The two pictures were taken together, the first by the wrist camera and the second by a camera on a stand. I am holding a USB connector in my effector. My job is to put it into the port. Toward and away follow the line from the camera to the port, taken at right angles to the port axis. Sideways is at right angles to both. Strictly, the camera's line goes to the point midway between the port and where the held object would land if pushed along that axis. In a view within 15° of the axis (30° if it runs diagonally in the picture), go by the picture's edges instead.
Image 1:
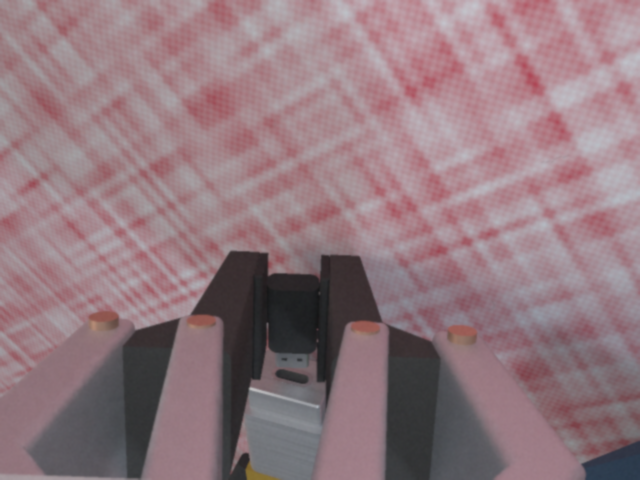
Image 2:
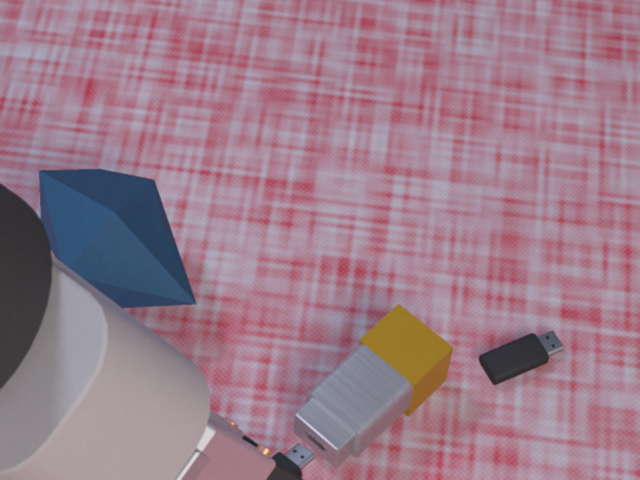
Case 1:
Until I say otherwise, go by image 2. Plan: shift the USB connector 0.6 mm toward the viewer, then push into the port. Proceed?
Not yet. Swing the USB connector's tail end 4 degrees toward the bottom of the picture, pivoting on its tip. Twist it 18 degrees clockwise, as seen from its tail end. Then make that move, and slide it straight in.
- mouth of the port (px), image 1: (292, 376)
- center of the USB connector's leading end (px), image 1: (292, 364)
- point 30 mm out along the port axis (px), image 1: (285, 288)
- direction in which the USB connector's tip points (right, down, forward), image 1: [-0.03, 0.75, 0.66]
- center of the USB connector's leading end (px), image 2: (307, 450)
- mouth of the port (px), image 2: (315, 441)
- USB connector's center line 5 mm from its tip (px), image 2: (295, 459)
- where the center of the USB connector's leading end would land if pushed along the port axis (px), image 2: (315, 442)
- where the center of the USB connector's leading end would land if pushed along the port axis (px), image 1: (293, 374)
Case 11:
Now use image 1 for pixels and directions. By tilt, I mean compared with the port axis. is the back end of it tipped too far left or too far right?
right
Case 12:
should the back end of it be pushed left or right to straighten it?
left
